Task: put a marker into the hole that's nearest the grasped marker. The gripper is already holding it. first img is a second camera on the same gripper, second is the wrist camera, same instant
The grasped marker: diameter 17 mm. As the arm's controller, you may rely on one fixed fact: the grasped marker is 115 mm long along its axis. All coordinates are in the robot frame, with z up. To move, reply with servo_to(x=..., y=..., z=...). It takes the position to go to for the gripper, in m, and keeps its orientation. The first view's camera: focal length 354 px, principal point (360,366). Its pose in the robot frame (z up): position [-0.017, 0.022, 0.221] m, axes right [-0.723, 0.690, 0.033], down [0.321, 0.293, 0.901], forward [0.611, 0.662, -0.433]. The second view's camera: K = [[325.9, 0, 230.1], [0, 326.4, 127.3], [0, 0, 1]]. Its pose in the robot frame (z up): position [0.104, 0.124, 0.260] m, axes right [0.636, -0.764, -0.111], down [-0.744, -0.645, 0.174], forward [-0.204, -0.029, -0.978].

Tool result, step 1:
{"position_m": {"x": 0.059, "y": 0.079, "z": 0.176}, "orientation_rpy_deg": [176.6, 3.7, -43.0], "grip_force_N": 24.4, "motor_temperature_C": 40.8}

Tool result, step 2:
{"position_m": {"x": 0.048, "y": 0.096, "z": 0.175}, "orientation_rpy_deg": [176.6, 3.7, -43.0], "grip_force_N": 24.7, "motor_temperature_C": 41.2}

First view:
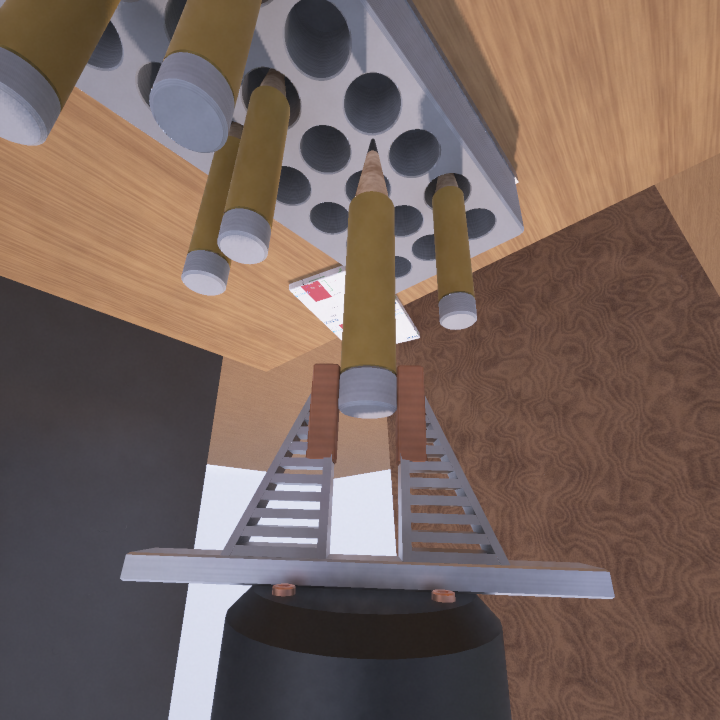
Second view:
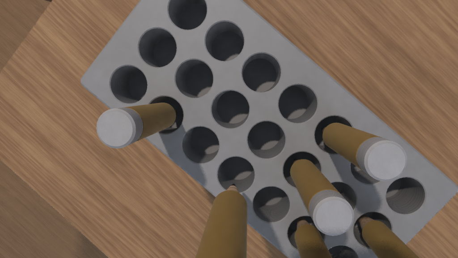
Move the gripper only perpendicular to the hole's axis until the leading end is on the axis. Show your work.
Now at {"x": 0.048, "y": 0.096, "z": 0.175}
Move by {"x": 0.001, "y": 0.000, "z": 0.000}
x: 0.048 + 0.001 = 0.049
y: 0.096 + 0.000 = 0.096
z: 0.175 + 0.000 = 0.175
Answer: servo_to(x=0.049, y=0.096, z=0.175)
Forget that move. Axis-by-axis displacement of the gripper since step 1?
{"x": -0.011, "y": 0.017, "z": -0.001}
